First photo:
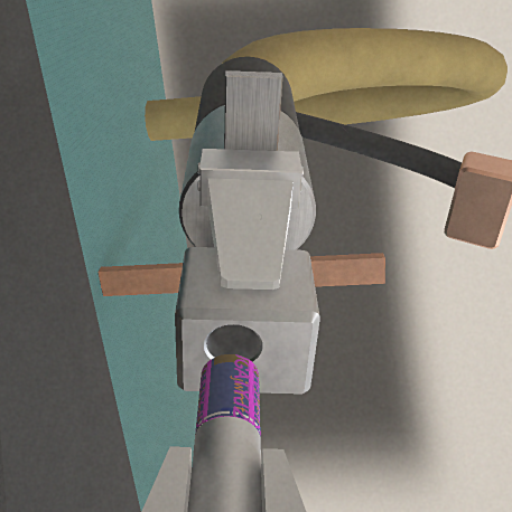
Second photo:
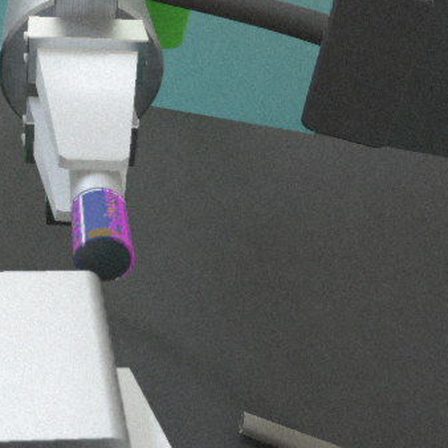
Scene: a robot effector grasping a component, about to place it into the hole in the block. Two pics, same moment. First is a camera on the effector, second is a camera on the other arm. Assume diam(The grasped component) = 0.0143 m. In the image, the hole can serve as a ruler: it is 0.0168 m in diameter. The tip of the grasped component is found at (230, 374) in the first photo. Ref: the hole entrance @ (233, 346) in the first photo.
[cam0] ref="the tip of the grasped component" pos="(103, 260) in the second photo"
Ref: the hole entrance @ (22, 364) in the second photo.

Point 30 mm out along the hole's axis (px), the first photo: (230, 433)
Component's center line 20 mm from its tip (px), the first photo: (227, 445)
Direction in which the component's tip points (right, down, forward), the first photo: [0.00, -0.43, 0.90]
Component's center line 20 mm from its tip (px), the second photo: (97, 205)
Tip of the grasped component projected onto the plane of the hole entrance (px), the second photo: (125, 364)
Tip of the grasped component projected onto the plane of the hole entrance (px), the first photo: (232, 297)

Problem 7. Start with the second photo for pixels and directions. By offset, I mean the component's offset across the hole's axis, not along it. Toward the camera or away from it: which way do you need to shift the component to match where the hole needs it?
Toward

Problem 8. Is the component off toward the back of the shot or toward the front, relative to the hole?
Toward the back

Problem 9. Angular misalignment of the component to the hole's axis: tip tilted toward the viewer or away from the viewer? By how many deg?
0.8° toward

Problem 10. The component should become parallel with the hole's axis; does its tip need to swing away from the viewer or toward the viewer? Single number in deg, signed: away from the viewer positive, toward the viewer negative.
0.8

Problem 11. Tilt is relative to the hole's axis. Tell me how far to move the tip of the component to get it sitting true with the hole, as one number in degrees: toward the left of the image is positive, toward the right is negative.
-3.9°

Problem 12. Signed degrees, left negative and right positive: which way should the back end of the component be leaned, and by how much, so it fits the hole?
-3.9°
